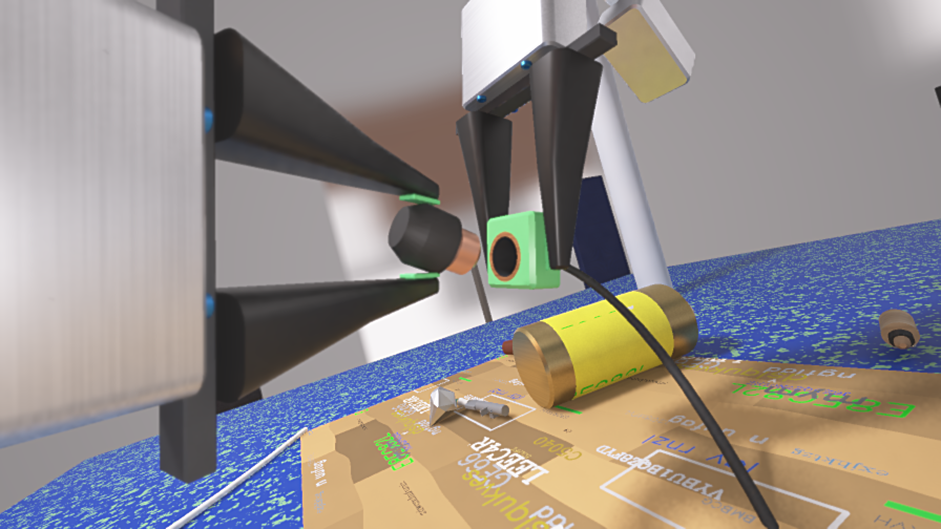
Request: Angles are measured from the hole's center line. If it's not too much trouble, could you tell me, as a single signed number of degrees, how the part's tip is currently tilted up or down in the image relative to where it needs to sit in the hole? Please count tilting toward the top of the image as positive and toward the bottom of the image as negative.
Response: -18°

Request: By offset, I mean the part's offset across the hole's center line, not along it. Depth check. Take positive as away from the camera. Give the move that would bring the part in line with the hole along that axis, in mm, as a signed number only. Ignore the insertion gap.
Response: +4

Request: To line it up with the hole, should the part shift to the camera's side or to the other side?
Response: the other side
